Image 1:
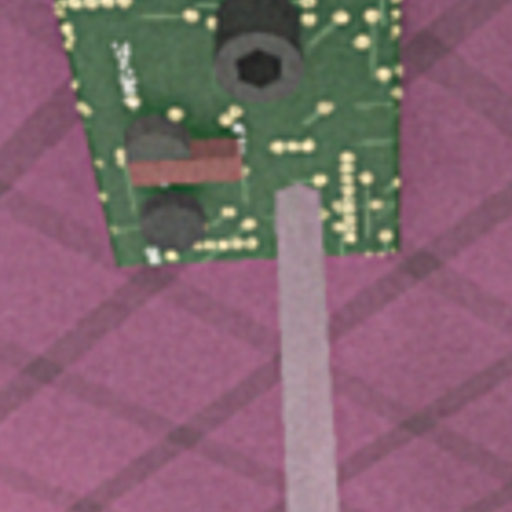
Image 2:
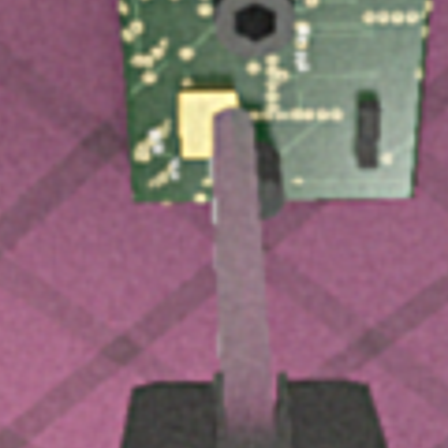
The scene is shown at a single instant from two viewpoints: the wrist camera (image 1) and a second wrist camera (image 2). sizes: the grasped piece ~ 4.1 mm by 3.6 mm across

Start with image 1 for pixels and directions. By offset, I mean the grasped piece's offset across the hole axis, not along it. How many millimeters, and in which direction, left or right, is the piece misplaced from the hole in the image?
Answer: 3 mm, right
